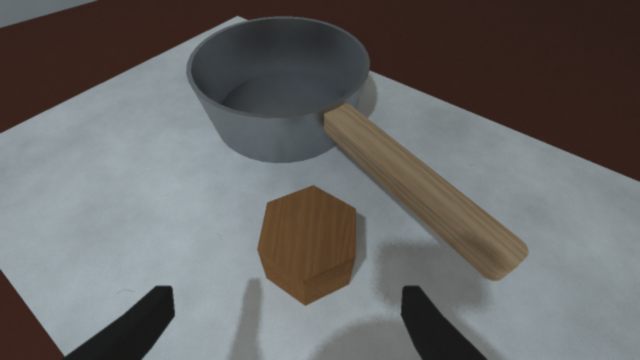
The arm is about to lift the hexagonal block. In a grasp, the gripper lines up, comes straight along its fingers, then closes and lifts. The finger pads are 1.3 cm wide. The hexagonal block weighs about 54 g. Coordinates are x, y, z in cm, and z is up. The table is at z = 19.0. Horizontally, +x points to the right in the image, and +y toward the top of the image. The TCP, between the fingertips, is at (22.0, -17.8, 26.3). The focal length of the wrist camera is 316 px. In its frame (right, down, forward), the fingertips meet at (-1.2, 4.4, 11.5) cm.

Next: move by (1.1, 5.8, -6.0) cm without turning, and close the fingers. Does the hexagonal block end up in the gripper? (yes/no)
yes
